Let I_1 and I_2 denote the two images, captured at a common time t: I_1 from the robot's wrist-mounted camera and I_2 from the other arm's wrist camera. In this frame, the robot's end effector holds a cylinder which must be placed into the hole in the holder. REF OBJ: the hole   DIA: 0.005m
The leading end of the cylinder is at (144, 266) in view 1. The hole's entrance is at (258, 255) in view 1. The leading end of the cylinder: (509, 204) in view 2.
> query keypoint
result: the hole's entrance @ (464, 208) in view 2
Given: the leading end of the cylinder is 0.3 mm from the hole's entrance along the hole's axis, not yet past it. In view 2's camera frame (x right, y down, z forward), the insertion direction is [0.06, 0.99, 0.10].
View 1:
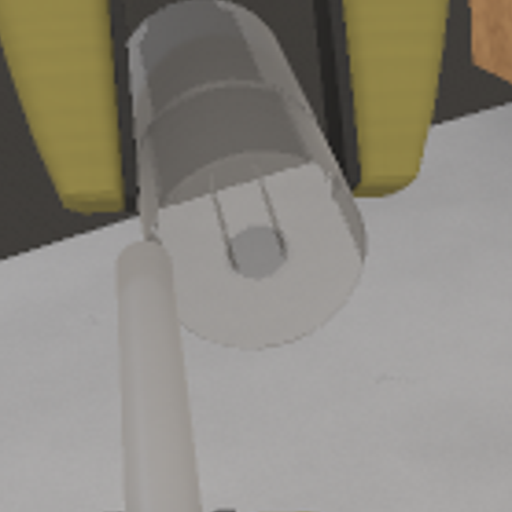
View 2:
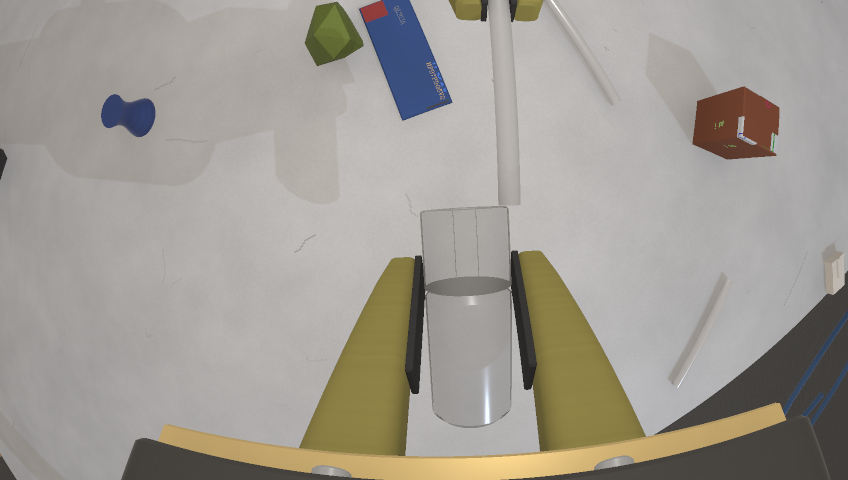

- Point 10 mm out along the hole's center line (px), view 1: (275, 311)
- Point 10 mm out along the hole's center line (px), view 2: (461, 161)
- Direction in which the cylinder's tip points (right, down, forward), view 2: [0.04, 0.99, 0.16]
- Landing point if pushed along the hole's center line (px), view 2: (509, 206)
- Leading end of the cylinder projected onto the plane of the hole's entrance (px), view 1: (143, 265)

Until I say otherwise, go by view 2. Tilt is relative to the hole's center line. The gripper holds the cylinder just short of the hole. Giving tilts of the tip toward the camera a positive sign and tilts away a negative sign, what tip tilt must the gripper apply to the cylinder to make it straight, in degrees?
+3°

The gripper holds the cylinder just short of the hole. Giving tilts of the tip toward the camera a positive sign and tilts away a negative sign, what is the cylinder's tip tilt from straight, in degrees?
-3°

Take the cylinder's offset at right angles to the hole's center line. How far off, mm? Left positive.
-9.6 mm

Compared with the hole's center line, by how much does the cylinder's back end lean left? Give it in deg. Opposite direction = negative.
-2

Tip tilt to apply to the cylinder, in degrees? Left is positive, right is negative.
-2°

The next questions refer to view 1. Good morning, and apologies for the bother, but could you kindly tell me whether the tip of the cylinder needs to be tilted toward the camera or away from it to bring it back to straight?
Toward

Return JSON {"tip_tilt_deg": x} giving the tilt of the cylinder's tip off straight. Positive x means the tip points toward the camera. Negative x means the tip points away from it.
{"tip_tilt_deg": -3}

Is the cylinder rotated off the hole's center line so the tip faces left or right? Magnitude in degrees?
Right, 1°
